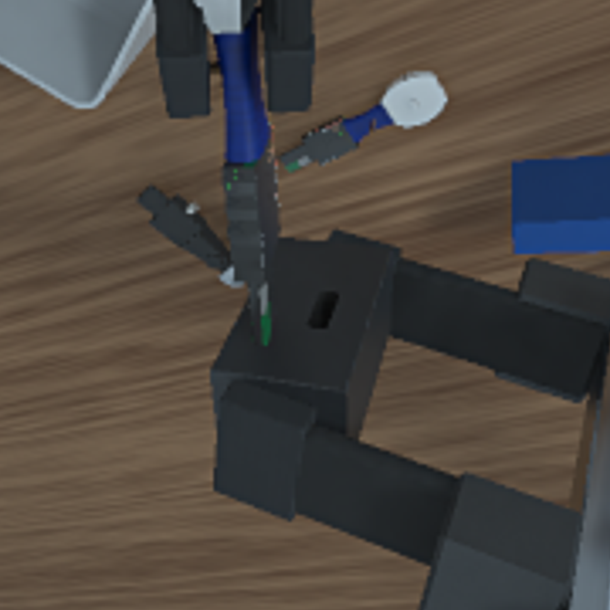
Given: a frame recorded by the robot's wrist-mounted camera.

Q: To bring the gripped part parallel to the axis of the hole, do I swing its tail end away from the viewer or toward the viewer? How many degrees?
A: 1° away
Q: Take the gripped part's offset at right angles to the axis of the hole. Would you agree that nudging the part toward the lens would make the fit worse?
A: Yes
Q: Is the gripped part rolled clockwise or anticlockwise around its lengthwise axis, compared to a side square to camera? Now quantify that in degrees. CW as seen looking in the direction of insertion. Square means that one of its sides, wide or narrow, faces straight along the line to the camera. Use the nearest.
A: 13° clockwise
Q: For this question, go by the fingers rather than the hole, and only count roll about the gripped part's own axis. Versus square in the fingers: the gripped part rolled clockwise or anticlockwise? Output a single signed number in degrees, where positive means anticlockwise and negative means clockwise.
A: -12
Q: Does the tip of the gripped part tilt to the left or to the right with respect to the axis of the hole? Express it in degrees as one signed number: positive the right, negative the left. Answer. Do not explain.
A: 1
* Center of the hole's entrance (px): (323, 309)
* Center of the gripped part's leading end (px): (265, 328)
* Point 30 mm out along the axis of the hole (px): (319, 175)
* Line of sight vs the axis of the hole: 54°
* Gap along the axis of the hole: 0.2 mm
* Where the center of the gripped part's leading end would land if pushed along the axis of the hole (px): (265, 329)
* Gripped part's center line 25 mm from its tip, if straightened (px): (256, 217)
